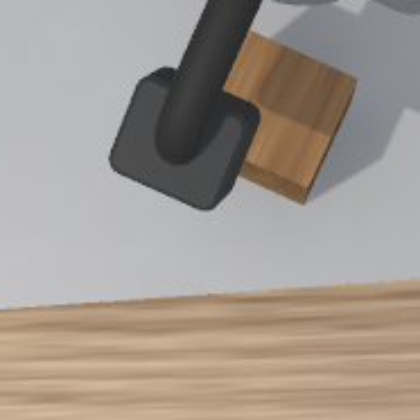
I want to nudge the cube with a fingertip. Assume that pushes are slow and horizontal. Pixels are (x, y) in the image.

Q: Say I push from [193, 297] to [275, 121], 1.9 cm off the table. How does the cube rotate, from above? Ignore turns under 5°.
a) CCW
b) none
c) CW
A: b
